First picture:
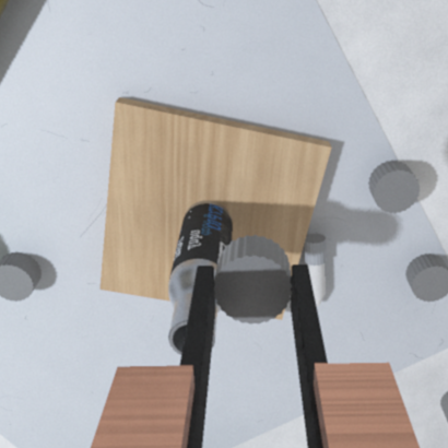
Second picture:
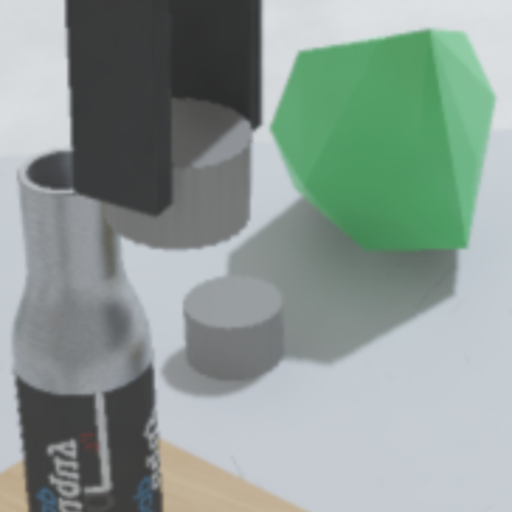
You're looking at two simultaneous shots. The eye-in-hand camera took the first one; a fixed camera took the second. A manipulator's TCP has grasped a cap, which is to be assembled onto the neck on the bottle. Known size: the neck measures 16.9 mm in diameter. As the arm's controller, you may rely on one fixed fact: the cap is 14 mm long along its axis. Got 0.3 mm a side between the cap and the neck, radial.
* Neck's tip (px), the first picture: [191, 339]
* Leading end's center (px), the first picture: [253, 268]
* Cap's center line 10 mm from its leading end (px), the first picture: [252, 284]
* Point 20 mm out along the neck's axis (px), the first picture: [186, 376]
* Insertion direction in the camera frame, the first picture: [-0.02, -0.52, 0.85]
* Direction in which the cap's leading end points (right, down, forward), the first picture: [0.00, -0.48, 0.88]
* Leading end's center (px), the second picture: [177, 213]
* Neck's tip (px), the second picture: [66, 170]
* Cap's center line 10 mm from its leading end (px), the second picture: [178, 156]
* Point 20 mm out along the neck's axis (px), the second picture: [56, 63]
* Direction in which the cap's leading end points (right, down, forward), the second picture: [0.00, 0.80, 0.60]
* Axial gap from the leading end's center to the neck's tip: 12 mm
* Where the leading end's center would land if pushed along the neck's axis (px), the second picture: [181, 280]
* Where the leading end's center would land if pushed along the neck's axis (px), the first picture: [253, 250]

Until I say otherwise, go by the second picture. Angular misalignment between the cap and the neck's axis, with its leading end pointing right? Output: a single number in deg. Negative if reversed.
-3

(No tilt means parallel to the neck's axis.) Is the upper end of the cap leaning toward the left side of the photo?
No

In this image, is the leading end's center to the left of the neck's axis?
No

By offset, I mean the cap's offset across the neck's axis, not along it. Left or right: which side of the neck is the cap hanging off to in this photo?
right

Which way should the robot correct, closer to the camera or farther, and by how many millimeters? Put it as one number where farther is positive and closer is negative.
+39 mm
